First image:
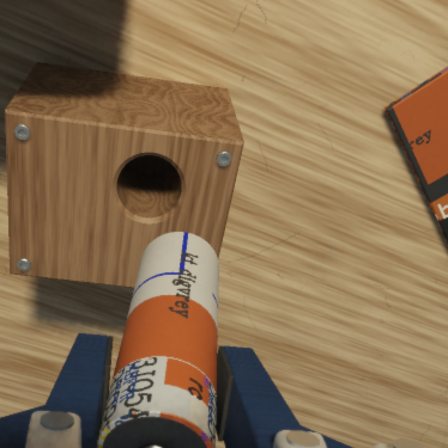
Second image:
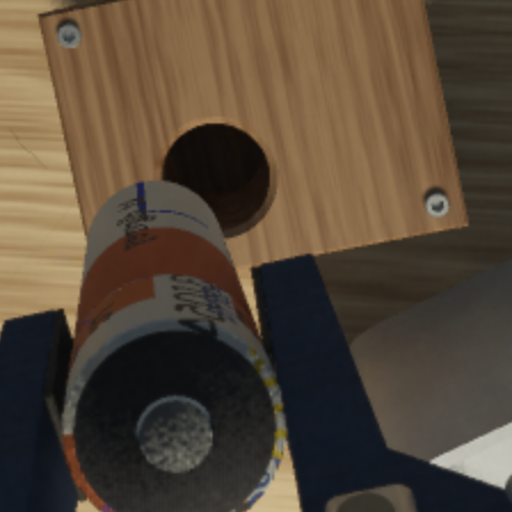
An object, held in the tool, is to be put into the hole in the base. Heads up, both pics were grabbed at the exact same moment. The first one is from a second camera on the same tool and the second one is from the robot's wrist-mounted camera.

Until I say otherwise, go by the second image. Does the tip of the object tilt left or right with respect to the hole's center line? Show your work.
Tip at (154, 247)
50 mm back along its center line: (167, 357)
If it were straight, that would be at (126, 359)
The difference has a component of 40.8 px right
At about 9.04 px/mm, that's 40.8 / 9.04 = 4.5 mm
Its rear end leans asin(4.5 / 50) = 5° that way, so its tip points left
=> left

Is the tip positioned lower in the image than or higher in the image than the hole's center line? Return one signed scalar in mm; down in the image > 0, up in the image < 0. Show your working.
Tip at (154, 247), hole at (215, 178)
Gap along the axis ≈ 48.8 mm
Pushed straight in, it lands at (170, 186)
Its miss has a component of 8.4 px down in the image
Scale that way ≈ 5.05 px/mm
Offset = 8.4 / 5.05 = 1.7 mm
=> 1.7

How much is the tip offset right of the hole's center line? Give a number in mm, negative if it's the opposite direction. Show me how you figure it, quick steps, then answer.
Tip at (154, 247), hole at (215, 178)
Gap along the axis ≈ 48.8 mm
Pushed straight in, it lands at (170, 186)
Its miss has a component of 44.9 px left
Scale that way ≈ 5.1 px/mm
Offset = 44.9 / 5.1 = 8.8 mm
=> -8.8

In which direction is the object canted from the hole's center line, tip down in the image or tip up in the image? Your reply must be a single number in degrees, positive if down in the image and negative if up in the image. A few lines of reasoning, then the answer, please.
Tip at (154, 247)
50 mm back along its center line: (167, 357)
If it were straight, that would be at (126, 359)
The difference has a component of 1.7 px up in the image
At about 8.9 px/mm, that's 1.7 / 8.9 = 0.2 mm
Its rear end leans asin(0.2 / 50) = 0° that way
=> 0

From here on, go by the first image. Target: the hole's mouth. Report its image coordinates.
(149, 189)

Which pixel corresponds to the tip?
(179, 267)

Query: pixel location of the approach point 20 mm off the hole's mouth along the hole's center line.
(148, 215)

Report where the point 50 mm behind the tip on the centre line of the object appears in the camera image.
(164, 385)

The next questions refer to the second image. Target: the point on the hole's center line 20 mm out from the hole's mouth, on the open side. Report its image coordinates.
(214, 199)

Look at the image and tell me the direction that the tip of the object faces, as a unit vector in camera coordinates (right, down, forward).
[-0.04, -0.05, 1.00]

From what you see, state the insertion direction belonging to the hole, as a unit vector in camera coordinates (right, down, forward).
[0.06, -0.06, 1.00]

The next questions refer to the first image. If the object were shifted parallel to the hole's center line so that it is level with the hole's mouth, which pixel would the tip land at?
(176, 193)

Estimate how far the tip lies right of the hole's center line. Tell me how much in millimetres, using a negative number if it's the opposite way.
8.8

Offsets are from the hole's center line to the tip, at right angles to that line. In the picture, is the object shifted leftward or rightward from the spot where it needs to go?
It's shifted rightward.
